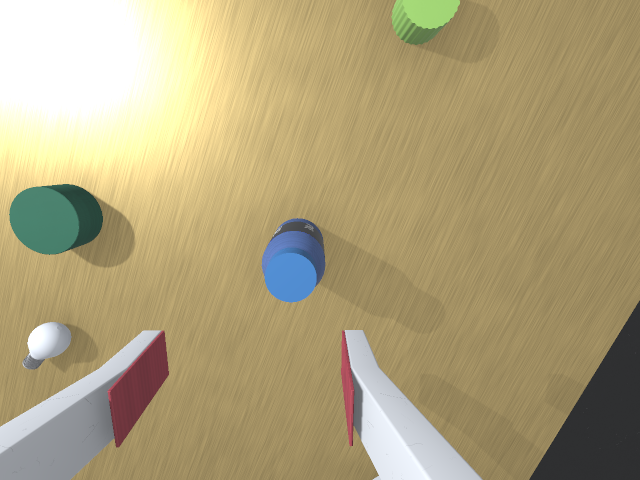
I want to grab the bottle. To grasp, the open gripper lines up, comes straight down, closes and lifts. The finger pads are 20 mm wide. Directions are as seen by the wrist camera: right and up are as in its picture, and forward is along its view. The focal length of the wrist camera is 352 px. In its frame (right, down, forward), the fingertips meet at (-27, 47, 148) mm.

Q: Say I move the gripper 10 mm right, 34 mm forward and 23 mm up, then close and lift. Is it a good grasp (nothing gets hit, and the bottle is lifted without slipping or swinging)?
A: No

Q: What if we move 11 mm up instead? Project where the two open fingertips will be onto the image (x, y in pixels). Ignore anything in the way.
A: (167, 325) and (341, 325)

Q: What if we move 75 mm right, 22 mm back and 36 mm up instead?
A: (351, 271) and (554, 271)

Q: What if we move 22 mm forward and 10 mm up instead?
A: (186, 317) and (338, 317)

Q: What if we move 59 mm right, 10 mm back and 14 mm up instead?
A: (308, 325) and (494, 325)

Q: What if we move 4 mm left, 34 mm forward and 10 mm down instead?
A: (187, 350) and (329, 350)

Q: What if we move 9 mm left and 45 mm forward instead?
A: (186, 326) and (319, 326)

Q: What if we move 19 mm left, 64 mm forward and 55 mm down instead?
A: (180, 411) and (302, 410)

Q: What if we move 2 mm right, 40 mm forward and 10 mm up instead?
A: (204, 310) and (341, 309)
